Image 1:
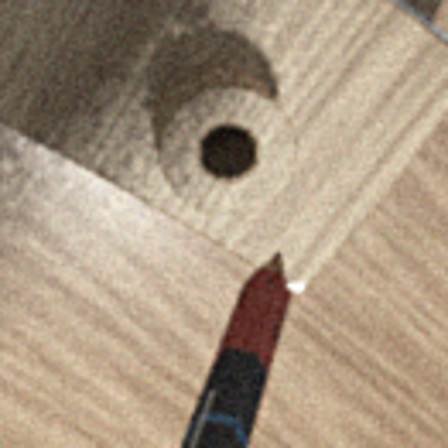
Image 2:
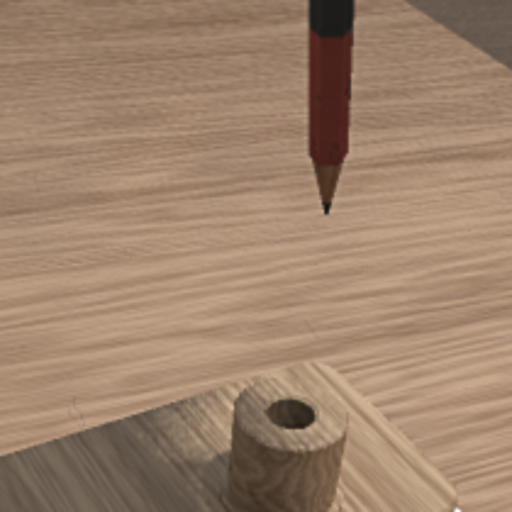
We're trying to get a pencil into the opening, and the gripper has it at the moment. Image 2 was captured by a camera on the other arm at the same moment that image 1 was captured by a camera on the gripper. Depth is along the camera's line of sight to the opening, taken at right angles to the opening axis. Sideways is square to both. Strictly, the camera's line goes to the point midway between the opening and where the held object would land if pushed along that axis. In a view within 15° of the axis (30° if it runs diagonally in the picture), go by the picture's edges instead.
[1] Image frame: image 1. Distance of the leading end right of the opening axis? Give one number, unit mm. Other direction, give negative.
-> 0.9
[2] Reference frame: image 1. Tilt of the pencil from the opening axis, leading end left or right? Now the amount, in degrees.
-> right, 15°
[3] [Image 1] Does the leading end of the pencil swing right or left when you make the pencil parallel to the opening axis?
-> left
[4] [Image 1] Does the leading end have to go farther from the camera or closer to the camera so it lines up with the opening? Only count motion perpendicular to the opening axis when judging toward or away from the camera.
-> closer
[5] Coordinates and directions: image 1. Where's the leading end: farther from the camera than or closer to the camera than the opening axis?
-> farther
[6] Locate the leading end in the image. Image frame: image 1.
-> (278, 254)
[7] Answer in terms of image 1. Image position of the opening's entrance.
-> (228, 153)
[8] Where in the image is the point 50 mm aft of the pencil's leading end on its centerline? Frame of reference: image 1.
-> (227, 408)
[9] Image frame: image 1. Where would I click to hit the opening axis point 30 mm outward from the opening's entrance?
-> (251, 204)
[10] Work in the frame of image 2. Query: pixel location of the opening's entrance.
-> (291, 411)
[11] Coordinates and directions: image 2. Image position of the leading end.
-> (326, 213)
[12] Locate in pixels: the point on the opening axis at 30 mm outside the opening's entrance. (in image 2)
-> (306, 301)
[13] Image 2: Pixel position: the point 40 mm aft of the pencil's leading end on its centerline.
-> (331, 28)
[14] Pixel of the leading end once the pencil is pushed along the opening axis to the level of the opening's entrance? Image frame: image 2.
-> (299, 409)
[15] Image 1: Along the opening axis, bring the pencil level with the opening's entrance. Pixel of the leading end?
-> (236, 159)
